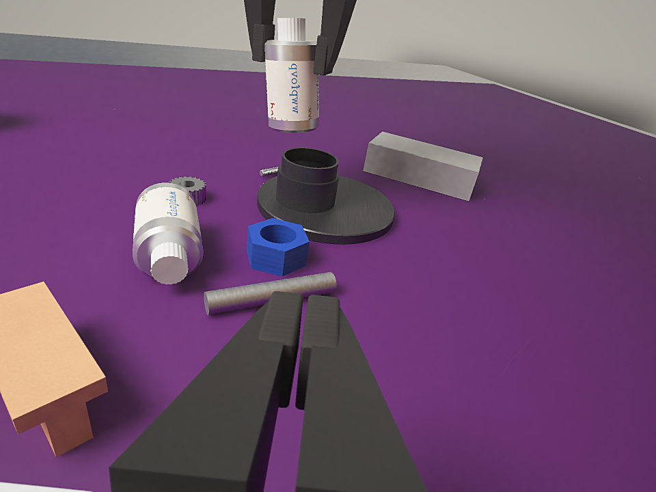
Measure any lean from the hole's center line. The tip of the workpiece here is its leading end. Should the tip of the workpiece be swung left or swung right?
It should be swung left.
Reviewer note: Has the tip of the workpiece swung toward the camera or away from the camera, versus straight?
The tip has swung 5° toward the camera.
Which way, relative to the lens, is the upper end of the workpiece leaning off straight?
Away from the lens
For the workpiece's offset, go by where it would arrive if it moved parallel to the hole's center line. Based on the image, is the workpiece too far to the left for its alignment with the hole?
Yes
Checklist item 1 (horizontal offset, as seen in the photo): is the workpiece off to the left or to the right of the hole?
Left
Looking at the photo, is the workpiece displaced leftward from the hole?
Yes
